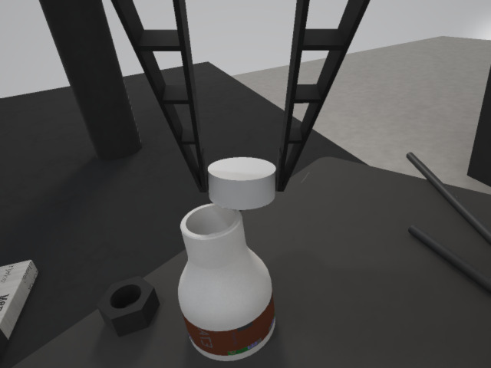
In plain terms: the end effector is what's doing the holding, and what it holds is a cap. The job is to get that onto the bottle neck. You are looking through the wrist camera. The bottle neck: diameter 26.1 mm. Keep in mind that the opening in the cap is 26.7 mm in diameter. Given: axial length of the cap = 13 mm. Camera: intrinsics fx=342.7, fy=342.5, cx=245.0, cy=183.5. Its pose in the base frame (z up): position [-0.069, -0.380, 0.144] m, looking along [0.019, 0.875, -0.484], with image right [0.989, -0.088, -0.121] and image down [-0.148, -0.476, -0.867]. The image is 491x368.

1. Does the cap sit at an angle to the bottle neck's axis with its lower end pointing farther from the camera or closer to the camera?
closer
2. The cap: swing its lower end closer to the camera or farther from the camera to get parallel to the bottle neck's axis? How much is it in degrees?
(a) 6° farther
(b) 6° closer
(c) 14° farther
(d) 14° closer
a
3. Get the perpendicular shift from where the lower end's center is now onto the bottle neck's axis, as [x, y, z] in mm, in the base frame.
[-14.5, -11.3, 0.0]
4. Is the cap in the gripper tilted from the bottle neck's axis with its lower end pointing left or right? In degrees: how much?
left, 8°
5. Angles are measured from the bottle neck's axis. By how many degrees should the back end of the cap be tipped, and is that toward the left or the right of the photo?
8°, toward the left.
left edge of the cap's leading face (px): (209, 197)
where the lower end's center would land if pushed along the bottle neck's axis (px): (242, 200)
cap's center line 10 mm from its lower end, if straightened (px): (239, 175)
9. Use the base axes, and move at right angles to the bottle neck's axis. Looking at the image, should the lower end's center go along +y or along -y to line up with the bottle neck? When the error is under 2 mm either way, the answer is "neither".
-y
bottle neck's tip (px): (210, 219)
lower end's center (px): (242, 195)
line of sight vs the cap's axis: 66°
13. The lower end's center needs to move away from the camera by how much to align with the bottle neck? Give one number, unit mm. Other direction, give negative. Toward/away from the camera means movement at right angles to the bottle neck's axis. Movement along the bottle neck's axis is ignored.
-10.6
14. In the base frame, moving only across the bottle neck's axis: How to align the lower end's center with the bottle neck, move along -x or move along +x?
-x
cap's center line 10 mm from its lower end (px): (241, 174)
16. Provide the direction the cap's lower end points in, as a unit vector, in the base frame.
[-0.13, -0.10, -0.99]
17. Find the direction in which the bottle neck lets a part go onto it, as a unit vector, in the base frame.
[0.00, 0.00, -1.00]
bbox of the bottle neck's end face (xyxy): [181, 203, 240, 237]
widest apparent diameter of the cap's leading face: 66 px
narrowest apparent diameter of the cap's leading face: 27 px
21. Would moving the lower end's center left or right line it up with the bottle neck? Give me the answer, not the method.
left
